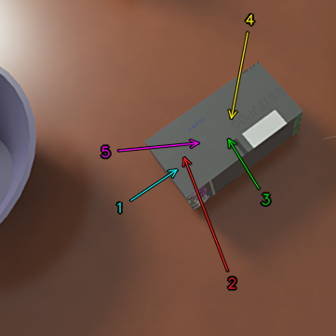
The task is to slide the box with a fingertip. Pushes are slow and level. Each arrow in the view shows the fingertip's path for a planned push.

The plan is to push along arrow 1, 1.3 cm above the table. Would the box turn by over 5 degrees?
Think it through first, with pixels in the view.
The push goes from (130, 200) to (176, 170).
In the view, it goes mostly right.
The center of mass is at (226, 135).
The push's line passes through the center of mass.
Pushing right, through the center of mass, slides it with almost no turn.
Answer: No.
